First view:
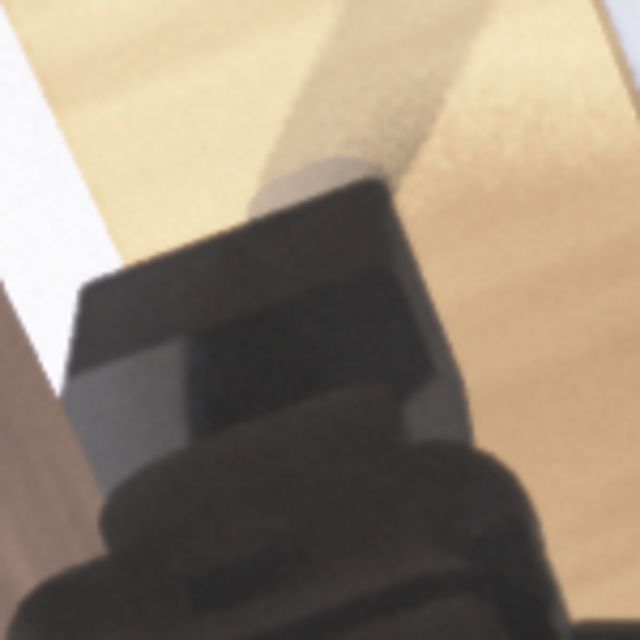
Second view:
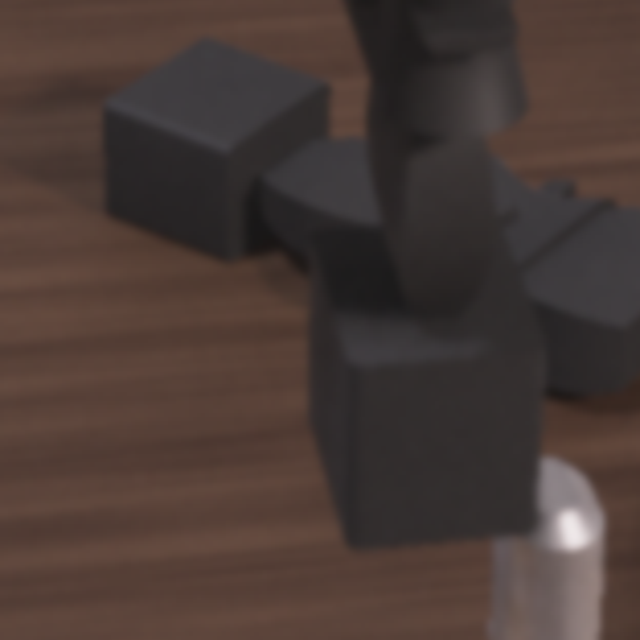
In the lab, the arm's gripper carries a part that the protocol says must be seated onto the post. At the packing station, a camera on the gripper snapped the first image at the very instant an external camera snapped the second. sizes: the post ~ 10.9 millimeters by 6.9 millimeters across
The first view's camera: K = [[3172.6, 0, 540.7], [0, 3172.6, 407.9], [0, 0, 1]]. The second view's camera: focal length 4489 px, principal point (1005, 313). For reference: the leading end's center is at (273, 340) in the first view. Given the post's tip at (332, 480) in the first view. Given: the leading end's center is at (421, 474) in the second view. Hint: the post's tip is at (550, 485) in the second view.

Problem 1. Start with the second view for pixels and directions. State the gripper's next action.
Shift the part 0.9 cm to the right and 0.2 cm away from the viewer. Then guide it straight on.
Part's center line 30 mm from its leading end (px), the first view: (275, 556)
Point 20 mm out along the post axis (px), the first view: (340, 627)
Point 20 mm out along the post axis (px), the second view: (561, 253)
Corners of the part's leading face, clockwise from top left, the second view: (305, 414), (491, 397), (541, 536), (346, 555)
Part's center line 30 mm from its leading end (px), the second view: (431, 115)
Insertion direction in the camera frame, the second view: [-0.09, 0.84, 0.54]
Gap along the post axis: 0.2 cm
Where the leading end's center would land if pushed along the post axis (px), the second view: (420, 496)
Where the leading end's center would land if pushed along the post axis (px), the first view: (273, 329)
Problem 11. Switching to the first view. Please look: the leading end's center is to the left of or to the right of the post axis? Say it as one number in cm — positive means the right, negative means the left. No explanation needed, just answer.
-0.3
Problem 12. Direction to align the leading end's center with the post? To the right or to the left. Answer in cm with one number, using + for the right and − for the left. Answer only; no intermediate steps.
+0.3
